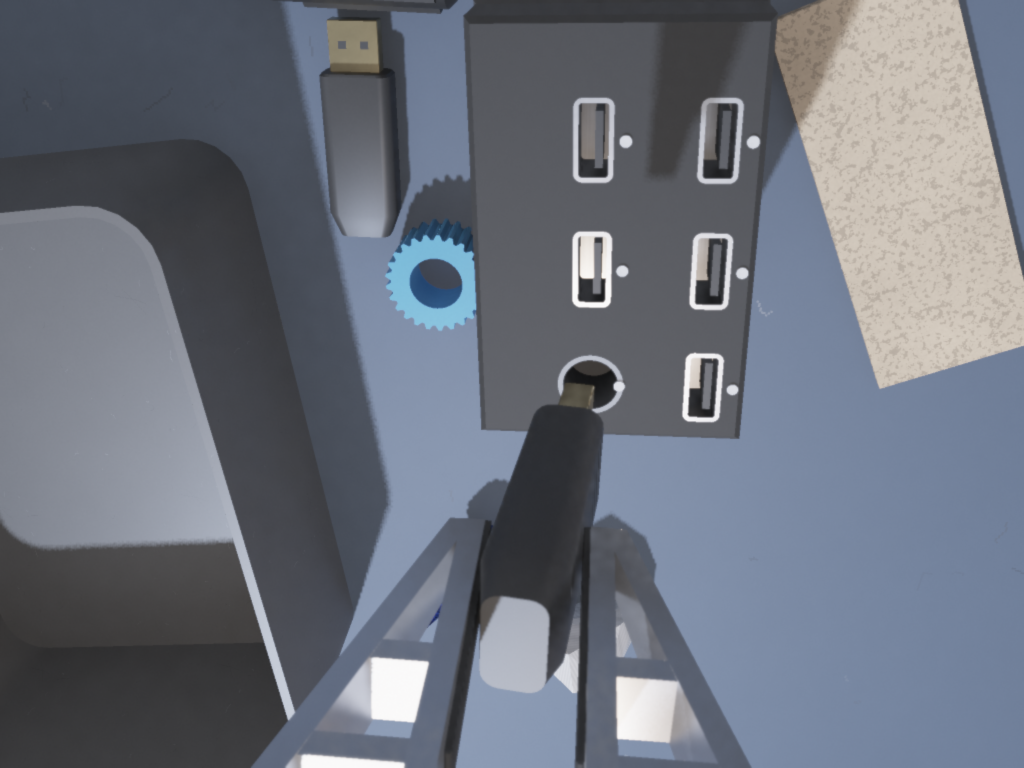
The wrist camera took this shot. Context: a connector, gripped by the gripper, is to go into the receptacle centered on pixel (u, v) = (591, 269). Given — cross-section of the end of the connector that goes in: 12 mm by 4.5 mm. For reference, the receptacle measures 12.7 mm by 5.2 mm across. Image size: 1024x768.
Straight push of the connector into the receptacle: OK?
No. Swing the connector's rear end 4.6° to the right, pivoting on its tip. Roll it 2.8° anticlockwise, as seen from its rear end. Shift the connector 1.08 cm nearer to the camera. Then guide it straight in.

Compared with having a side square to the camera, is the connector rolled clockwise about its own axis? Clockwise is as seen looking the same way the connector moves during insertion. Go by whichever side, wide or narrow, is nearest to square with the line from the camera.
no
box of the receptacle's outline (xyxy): [577, 235, 607, 303]
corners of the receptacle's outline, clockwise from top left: (577, 235), (607, 236), (605, 303), (577, 302)
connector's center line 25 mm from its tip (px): (552, 507)
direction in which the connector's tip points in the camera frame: [0.19, -0.43, 0.88]
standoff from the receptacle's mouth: 3.45 cm
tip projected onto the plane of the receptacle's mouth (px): (587, 325)
